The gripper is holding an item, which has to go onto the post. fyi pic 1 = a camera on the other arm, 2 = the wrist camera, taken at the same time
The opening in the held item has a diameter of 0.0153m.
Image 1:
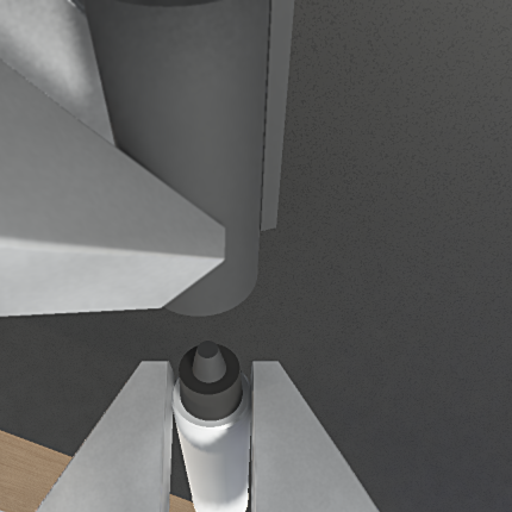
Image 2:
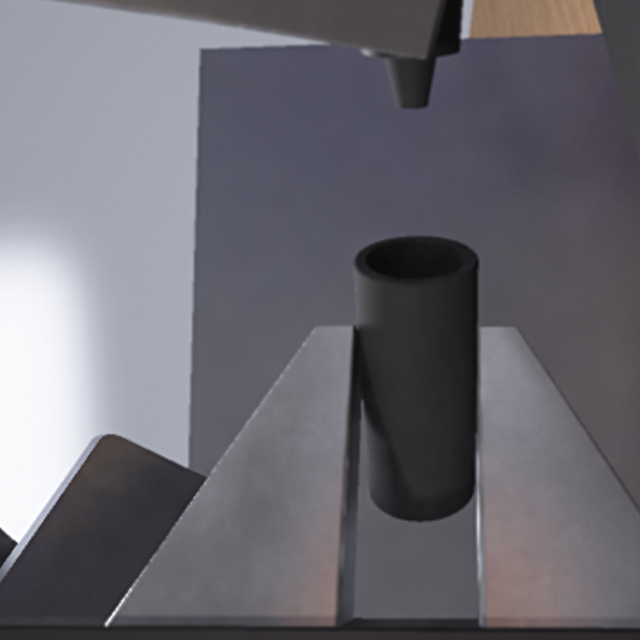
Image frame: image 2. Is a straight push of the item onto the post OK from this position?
Yes. It's lined up and straight, so guide it straight on.
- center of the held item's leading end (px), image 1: (201, 273)
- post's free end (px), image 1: (207, 349)
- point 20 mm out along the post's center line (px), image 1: (201, 282)
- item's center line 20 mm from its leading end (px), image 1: (192, 169)
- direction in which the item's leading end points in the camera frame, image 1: [0.00, 0.56, 0.83]
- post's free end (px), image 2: (411, 105)
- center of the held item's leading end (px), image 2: (416, 257)
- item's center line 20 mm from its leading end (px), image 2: (419, 372)
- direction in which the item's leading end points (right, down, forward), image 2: [0.00, -0.88, -0.47]
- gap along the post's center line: 22.2 mm
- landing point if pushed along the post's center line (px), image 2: (411, 105)
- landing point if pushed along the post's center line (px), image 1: (207, 349)
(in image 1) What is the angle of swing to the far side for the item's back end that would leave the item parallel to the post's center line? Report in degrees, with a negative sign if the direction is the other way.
0.0
